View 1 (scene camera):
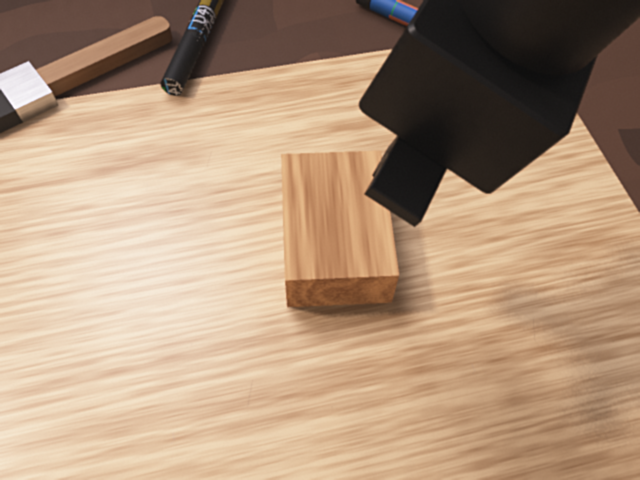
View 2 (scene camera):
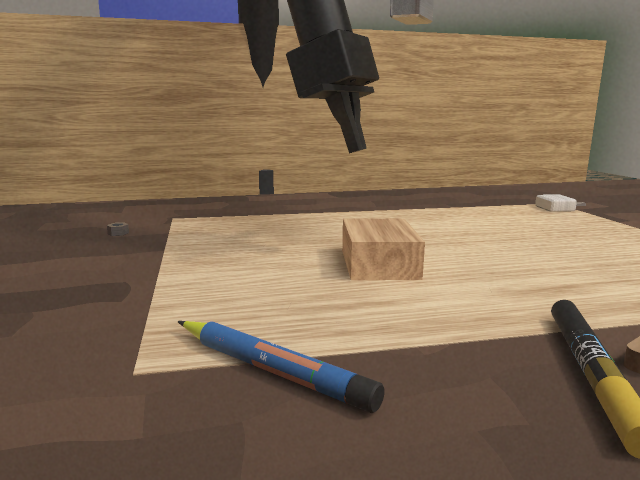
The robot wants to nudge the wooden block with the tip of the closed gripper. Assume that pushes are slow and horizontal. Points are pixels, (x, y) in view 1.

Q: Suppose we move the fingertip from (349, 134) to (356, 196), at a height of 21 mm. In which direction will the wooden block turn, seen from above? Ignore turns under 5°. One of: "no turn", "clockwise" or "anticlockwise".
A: clockwise
